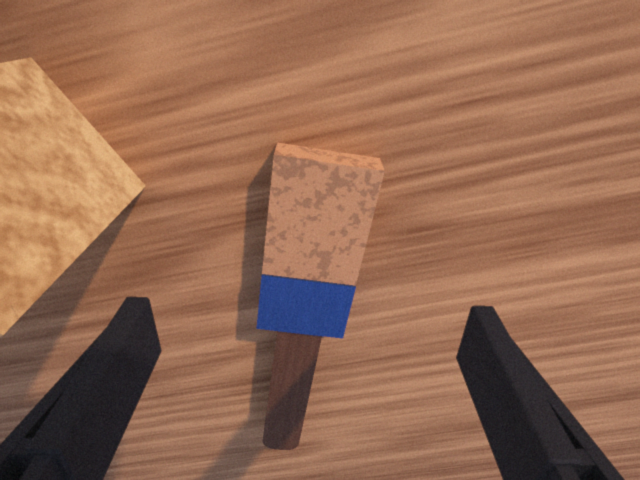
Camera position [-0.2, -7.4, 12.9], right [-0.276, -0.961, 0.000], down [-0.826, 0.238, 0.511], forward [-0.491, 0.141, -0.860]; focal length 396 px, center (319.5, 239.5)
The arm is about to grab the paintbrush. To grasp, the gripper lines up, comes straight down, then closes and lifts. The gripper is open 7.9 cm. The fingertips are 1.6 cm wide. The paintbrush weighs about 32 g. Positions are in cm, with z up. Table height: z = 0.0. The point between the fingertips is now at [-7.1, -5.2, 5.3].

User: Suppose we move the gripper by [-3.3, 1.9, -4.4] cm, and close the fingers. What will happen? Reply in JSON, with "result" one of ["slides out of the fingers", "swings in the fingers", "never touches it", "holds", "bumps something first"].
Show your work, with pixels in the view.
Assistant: Open fingertips: [193, 317] and [390, 322]
Their height above the table: 0.8 cm
Way in: clear.
The fingers overlap it by 0.5 cm from their tips.
Width at the pads: 3.5 cm
Once gripped, the pads press on it head-on.
Weight: about 32 g
Center of mass: [302, 314], 0.1 cm horizontally from the middle of where it's gripped
The pads can hold that.
Answer: {"result": "holds"}

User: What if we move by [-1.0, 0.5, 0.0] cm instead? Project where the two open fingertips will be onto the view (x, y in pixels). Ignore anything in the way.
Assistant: [158, 354] and [449, 361]

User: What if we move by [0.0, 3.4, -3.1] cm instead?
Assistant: [98, 281] and [333, 287]

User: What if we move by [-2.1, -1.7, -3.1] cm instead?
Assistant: [261, 297] and [489, 303]

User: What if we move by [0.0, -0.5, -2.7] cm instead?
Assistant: [202, 261] and [452, 268]

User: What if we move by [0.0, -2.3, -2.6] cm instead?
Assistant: [255, 250] and [513, 257]

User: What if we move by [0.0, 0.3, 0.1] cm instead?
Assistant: [144, 331] and [453, 338]
